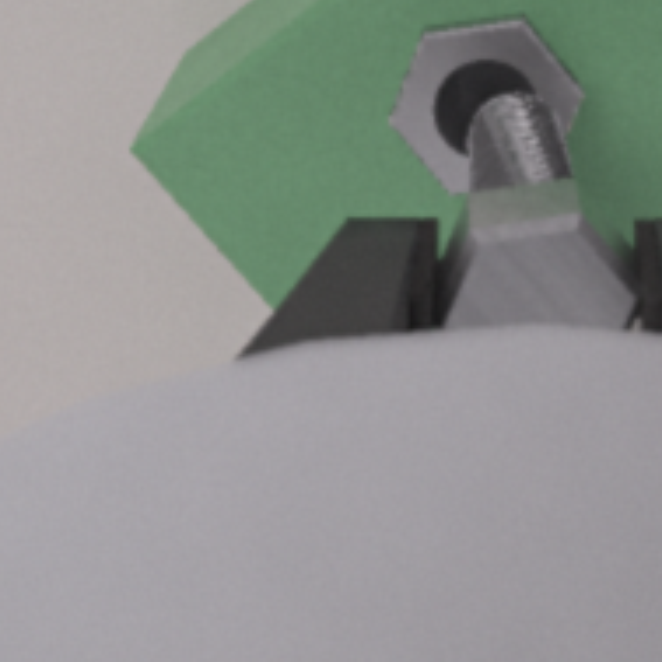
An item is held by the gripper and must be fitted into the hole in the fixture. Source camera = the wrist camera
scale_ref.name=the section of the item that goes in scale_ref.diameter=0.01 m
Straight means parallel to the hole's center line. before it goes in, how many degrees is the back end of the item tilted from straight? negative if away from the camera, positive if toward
-2°
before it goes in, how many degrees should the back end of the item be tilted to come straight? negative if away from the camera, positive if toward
+2°
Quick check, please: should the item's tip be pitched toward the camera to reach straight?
No
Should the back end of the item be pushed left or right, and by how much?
Left, 2°
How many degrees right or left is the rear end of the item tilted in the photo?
2° right.
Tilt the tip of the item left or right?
Right
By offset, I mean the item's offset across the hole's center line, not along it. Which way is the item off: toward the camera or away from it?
Away from the camera, 2.7 mm.
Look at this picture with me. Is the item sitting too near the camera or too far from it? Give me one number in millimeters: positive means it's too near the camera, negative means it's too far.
-2.7 mm
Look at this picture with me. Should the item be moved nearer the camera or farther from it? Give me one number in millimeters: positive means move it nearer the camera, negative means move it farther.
+2.7 mm
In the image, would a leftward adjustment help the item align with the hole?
Yes
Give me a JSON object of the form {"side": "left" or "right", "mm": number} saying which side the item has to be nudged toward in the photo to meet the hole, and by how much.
{"side": "left", "mm": 3.0}
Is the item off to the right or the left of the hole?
It's off to the right.
